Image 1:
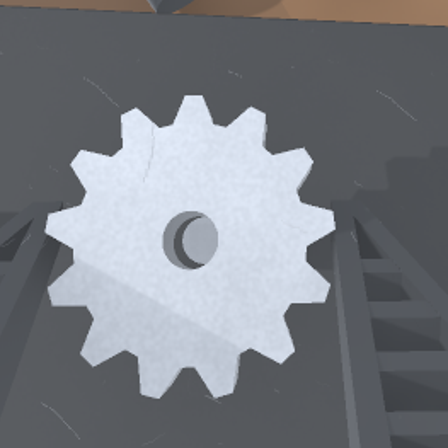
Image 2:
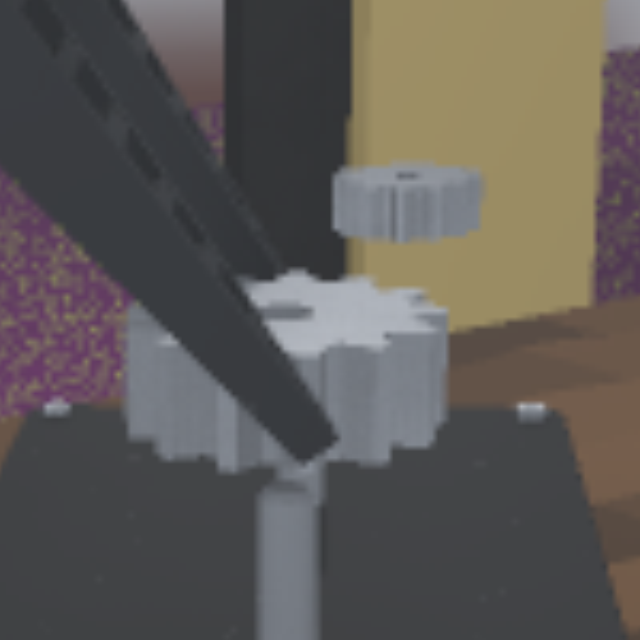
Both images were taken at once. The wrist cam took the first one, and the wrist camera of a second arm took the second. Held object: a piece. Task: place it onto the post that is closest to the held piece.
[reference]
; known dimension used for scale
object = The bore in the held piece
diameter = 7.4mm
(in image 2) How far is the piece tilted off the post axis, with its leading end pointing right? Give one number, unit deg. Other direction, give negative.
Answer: 0
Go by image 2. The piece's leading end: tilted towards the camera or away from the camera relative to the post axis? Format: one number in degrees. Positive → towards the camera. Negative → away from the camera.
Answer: -1
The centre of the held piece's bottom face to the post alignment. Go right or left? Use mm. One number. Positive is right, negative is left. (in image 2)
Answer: 1
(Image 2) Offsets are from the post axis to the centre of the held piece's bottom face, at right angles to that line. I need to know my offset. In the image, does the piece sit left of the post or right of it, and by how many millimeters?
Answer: Left of it, 1 mm
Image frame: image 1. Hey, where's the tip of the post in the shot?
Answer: (204,239)
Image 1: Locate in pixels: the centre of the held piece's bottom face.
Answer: (198,242)
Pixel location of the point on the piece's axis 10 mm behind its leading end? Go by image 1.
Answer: (192,240)
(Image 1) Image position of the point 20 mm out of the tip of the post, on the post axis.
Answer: (190,235)
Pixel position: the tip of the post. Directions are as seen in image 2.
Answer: (288,487)
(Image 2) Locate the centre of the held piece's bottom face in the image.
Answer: (283,422)
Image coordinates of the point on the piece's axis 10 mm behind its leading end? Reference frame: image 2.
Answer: (283,344)
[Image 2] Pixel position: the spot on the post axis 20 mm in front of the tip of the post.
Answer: (288,330)
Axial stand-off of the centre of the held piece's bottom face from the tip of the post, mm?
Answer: 8 mm
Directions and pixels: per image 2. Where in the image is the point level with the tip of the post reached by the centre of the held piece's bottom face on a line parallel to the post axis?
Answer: (282,487)
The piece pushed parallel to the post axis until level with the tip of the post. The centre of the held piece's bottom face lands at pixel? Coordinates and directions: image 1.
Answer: (204,244)
